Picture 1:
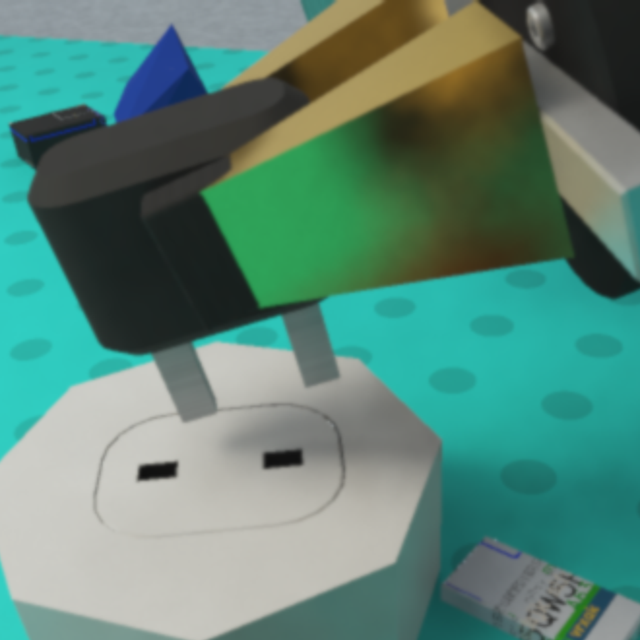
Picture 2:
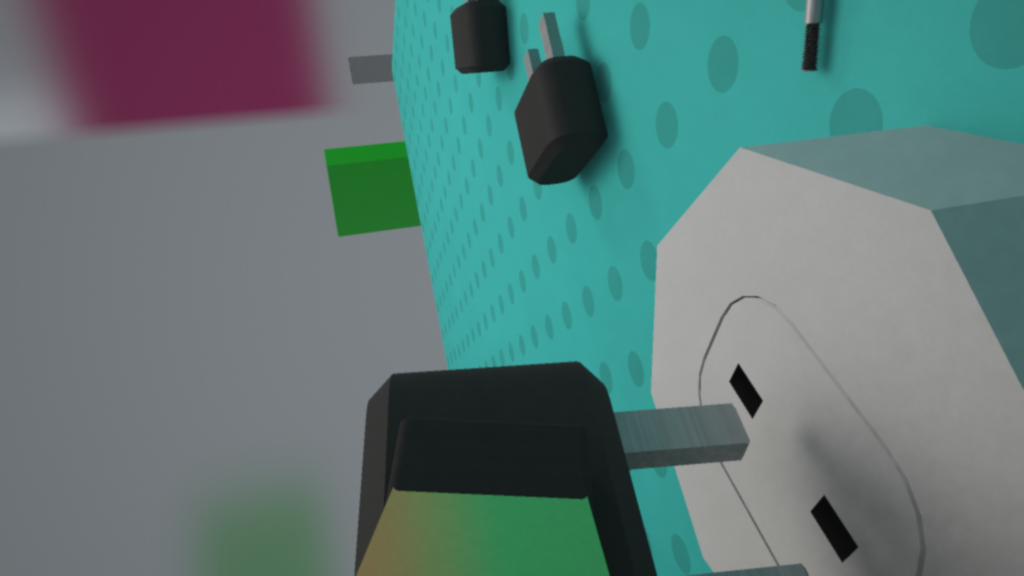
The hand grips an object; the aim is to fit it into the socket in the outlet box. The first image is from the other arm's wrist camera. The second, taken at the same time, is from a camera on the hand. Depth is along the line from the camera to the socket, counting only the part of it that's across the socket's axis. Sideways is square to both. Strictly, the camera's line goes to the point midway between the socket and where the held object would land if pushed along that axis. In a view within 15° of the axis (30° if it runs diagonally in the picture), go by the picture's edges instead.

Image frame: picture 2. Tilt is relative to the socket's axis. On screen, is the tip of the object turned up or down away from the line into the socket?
down
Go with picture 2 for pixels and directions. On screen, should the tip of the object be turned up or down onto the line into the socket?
up
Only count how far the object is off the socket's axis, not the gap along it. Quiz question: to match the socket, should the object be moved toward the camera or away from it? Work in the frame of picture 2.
Away from it
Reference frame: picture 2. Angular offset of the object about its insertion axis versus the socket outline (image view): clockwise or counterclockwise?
counterclockwise
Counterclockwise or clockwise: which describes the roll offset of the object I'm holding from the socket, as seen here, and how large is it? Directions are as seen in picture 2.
Counterclockwise, 4°.
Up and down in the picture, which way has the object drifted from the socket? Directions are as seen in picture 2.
Down
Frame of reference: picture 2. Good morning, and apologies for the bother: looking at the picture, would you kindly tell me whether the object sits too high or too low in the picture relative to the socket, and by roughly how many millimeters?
Too low, by 6 mm
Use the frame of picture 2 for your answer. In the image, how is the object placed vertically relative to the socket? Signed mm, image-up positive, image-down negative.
-6 mm
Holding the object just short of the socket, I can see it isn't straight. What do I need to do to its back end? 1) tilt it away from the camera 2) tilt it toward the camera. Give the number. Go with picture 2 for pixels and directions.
2
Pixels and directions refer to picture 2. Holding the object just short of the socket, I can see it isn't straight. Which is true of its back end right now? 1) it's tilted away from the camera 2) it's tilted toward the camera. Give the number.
1
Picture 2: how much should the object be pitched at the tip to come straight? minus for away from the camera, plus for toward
-6°
